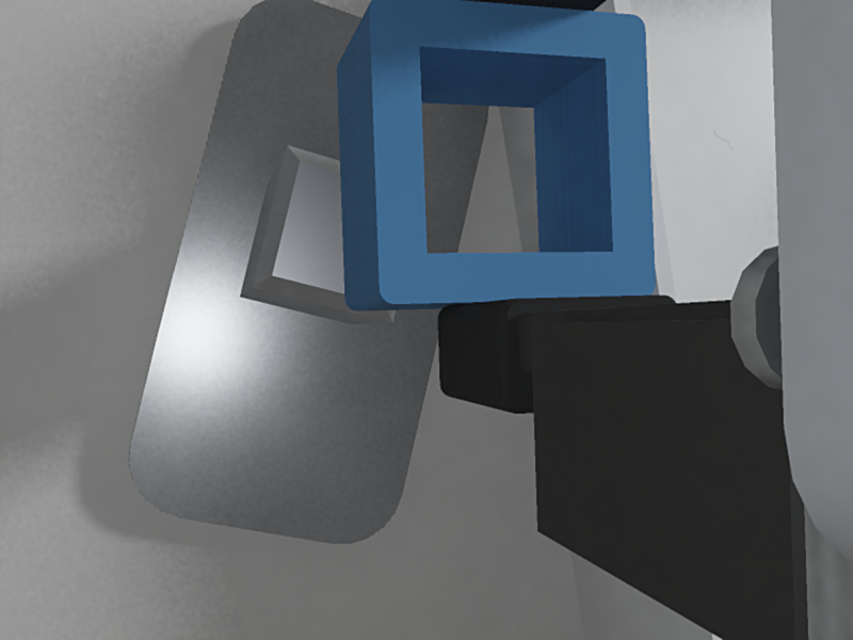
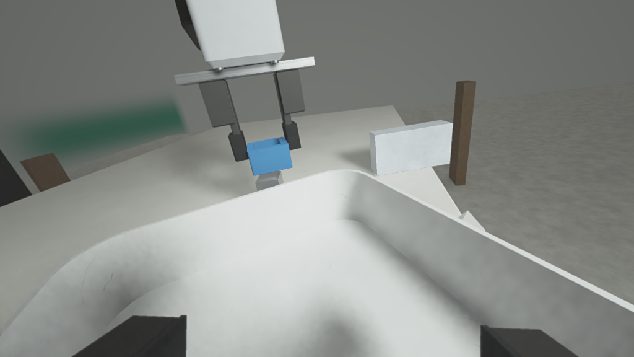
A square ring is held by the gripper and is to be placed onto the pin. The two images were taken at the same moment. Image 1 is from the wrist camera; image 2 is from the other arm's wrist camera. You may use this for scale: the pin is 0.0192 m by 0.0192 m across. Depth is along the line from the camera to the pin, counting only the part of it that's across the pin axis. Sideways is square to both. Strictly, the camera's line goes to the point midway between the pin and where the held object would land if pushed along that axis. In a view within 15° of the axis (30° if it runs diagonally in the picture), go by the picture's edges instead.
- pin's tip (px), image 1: (343, 233)
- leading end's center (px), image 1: (460, 186)
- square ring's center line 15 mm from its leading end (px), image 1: (506, 159)
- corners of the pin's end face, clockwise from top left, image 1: (300, 161), (411, 193), (385, 304), (272, 275)
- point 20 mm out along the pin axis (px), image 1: (376, 211)
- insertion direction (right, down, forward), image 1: [-0.27, 0.01, 0.96]
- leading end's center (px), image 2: (271, 166)
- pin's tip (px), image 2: (268, 174)
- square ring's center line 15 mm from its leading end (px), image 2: (267, 147)
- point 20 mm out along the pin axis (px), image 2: (262, 152)
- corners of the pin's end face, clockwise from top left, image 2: (261, 172), (278, 170), (275, 176), (257, 179)
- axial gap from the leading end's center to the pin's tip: 0.011 m
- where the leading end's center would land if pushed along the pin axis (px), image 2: (274, 178)
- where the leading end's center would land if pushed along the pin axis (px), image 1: (435, 200)

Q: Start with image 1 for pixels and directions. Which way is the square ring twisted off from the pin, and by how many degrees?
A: Counterclockwise, 15°

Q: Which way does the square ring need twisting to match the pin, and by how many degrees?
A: Clockwise, 15°

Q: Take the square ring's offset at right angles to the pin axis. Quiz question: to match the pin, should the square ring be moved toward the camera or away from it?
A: Toward it

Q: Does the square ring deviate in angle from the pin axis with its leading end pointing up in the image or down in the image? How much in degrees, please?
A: down, 1°
